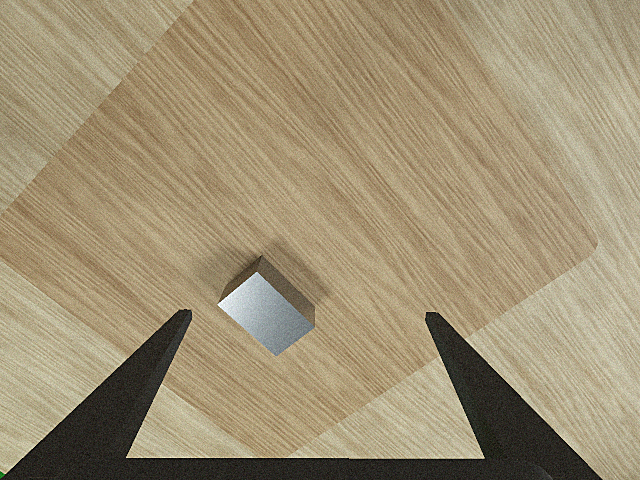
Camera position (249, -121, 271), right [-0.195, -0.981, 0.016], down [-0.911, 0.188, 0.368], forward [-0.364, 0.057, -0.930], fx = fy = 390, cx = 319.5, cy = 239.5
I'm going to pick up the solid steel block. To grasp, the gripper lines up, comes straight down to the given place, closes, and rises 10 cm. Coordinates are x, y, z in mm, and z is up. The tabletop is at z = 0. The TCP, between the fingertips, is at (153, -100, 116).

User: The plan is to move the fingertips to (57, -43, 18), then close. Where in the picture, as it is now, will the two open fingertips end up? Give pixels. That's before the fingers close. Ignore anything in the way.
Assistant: (197, 361) and (333, 362)

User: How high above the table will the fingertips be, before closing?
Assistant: 18 mm

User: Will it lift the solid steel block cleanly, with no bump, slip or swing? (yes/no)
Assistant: no

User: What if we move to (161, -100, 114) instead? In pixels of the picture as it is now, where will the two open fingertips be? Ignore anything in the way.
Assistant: (188, 296) and (422, 298)

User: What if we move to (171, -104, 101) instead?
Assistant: (197, 262) and (421, 265)

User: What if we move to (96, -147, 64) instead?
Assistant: (316, 331) and (486, 332)

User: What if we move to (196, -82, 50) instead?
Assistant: (171, 193) and (357, 197)

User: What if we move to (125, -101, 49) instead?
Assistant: (237, 292) and (403, 294)

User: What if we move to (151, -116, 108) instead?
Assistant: (229, 300) and (454, 303)

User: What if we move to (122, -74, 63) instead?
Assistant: (193, 314) and (366, 316)

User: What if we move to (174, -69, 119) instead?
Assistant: (105, 288) and (352, 291)
